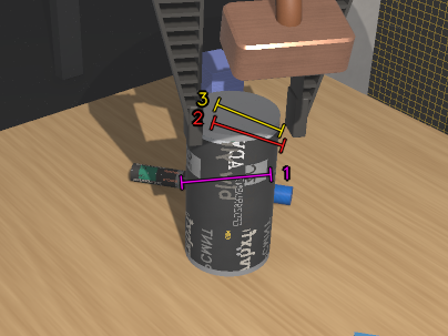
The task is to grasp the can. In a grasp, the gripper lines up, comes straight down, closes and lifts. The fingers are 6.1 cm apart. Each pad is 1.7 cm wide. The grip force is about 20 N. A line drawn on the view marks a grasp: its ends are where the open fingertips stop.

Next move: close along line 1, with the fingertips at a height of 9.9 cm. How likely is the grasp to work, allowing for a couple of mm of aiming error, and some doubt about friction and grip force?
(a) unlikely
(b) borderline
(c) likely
a
